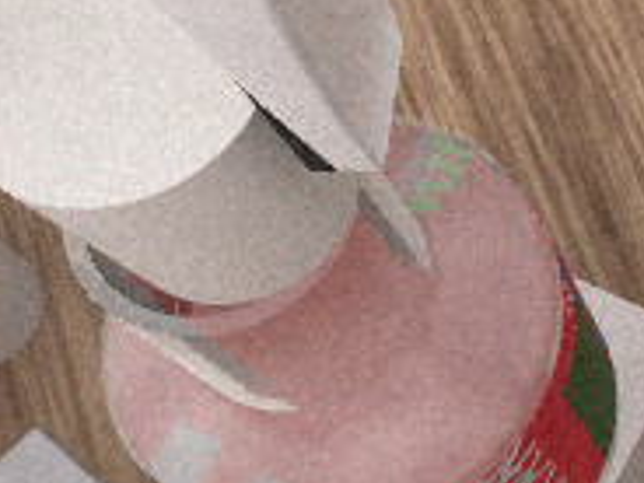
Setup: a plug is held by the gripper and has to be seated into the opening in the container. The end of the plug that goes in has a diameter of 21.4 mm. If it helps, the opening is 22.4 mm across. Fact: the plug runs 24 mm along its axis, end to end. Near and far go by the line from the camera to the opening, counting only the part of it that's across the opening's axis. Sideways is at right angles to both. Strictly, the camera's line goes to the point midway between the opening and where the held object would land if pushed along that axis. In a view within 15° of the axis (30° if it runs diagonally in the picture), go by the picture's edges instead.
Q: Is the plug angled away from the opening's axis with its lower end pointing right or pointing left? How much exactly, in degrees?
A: 0 degrees
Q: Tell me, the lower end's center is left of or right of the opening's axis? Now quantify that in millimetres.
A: 1.9 mm right
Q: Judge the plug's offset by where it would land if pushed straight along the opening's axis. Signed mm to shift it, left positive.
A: 1.9 mm
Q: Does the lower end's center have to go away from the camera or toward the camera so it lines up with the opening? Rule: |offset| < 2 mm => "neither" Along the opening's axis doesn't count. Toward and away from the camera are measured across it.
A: Away
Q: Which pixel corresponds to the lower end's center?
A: [236, 190]
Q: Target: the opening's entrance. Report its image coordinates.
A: [211, 196]
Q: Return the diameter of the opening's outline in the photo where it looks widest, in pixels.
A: 266
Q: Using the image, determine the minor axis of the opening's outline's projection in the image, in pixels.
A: 222
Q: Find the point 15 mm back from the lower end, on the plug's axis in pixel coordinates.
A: [161, 111]
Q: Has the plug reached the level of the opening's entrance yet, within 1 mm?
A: No
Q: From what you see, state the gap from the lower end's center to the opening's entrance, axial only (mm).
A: 7.2
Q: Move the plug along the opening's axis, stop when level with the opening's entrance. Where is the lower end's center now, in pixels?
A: [267, 222]
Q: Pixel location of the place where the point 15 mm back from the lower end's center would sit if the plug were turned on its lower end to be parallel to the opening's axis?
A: [161, 111]
